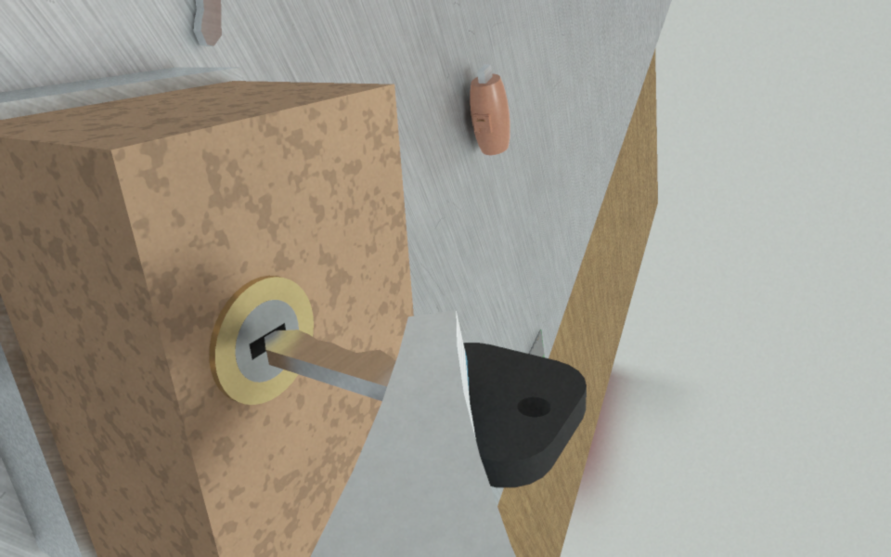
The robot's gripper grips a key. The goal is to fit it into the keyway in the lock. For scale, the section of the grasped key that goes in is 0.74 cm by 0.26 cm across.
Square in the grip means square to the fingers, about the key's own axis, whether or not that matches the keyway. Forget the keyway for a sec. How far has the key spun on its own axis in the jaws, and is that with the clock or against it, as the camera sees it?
13 degrees with the clock
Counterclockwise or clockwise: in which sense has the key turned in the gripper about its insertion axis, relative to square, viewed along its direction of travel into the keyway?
Clockwise
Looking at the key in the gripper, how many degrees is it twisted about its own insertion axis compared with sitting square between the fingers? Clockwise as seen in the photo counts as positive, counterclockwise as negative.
13°
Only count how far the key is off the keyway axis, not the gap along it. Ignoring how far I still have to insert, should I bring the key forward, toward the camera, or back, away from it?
I should bring it back.
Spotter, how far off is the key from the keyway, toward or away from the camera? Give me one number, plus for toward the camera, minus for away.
+2.7 mm
